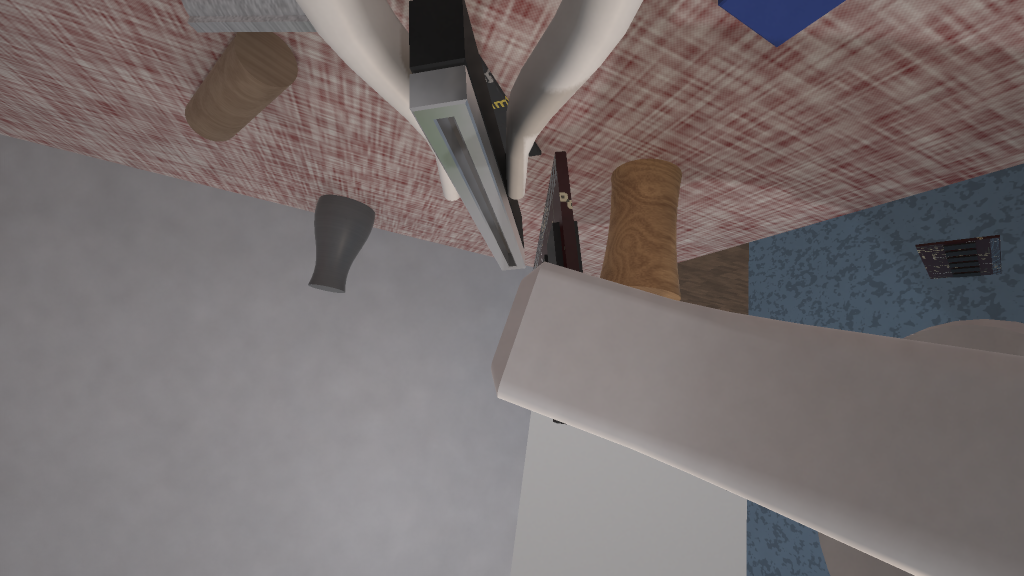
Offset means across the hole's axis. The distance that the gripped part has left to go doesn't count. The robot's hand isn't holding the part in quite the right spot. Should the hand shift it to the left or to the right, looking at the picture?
It should shift it to the left.
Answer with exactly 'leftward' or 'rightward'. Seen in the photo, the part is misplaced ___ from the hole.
rightward
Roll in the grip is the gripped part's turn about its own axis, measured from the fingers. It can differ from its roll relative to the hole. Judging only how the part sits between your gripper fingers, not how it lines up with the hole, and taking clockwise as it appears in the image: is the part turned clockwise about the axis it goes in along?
Yes
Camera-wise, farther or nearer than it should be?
Nearer
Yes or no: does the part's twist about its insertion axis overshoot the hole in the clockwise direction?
Yes
